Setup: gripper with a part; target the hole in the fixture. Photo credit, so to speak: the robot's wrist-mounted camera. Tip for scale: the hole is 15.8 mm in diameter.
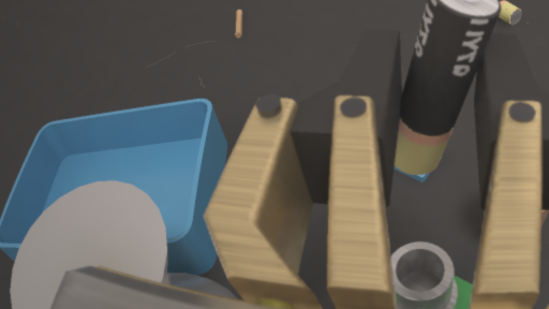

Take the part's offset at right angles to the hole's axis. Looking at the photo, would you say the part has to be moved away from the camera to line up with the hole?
No
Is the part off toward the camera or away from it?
away
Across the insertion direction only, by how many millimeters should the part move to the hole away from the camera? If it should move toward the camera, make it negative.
-14 mm
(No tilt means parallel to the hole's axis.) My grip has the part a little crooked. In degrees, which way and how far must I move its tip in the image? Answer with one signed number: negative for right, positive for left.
-12.6°
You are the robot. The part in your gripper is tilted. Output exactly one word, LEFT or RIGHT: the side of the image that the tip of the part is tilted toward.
LEFT
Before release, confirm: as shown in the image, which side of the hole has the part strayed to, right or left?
Left
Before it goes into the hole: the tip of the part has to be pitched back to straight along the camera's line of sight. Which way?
Toward the lens
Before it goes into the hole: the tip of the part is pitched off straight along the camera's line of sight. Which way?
Away from the lens
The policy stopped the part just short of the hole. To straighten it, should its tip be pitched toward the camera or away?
Its tip should be pitched toward the camera.
